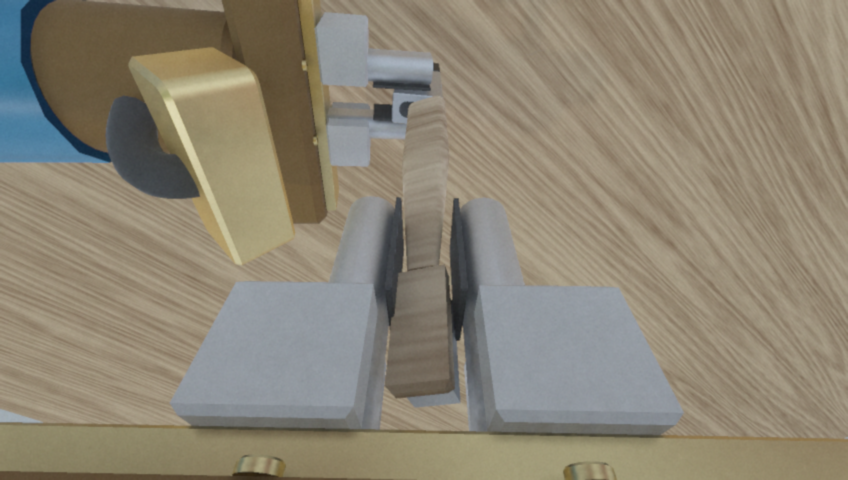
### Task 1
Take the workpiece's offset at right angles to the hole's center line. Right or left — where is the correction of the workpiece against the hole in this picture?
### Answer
Left
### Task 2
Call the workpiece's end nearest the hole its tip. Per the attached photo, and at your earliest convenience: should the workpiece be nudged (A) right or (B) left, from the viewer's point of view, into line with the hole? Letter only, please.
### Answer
B
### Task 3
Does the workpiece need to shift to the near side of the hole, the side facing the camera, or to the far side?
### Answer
far
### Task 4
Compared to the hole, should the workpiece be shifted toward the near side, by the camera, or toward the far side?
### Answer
Toward the far side, 7.2 mm.
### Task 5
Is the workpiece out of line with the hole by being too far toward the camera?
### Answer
Yes
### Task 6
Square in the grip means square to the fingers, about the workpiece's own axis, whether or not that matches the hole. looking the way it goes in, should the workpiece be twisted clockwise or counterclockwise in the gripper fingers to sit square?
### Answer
clockwise
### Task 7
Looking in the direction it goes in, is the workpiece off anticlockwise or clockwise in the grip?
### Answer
anticlockwise
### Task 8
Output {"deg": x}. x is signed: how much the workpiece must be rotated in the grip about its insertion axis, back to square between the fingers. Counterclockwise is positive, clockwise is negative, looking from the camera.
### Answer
{"deg": -17}
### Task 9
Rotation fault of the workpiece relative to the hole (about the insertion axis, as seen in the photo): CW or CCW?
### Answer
CCW
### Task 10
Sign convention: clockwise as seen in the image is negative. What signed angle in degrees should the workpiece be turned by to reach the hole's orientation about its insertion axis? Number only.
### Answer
-22
